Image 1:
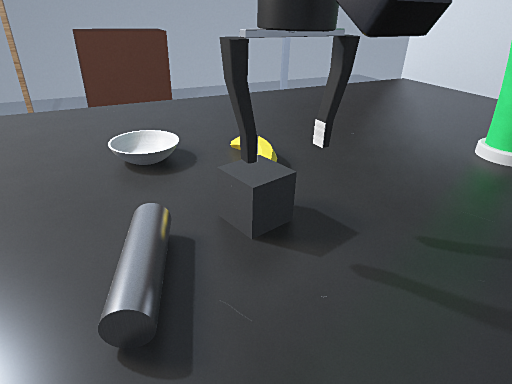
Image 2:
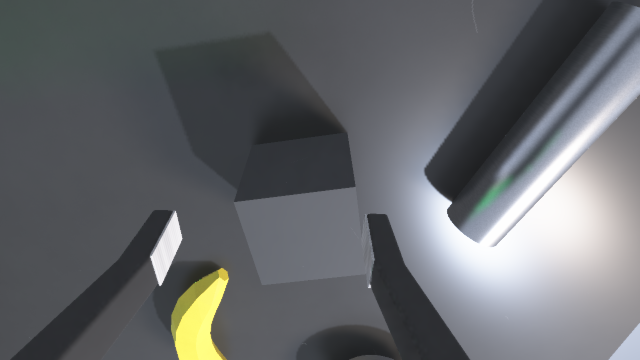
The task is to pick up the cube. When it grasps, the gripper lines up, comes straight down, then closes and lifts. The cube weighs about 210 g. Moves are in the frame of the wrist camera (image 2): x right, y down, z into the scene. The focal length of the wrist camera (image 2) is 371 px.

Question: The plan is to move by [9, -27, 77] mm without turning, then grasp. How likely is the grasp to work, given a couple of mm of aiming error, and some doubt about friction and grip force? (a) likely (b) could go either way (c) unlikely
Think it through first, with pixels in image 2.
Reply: Open fingertips: [240, 167] and [363, 169]
Their height above the table: 13 mm
Way in: clear.
The fingers overlap it by 48 mm from their tips.
Width at the pads: 64 mm
Once gripped, the pads press on it about 10° from head-on.
Weight: about 210 g
Center of mass: [306, 206], 17 mm horizontally from the middle of where it's gripped
The pads can hold that.
Answer: a

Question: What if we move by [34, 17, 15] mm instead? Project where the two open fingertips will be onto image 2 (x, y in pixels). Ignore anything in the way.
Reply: [265, 258] and [432, 260]

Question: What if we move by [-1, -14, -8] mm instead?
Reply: [168, 191] and [362, 195]

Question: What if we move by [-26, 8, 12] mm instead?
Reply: [132, 239] and [303, 242]

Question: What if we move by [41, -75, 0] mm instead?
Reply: [277, 46] and [460, 51]

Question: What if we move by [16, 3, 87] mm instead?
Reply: [253, 213] and [371, 215]
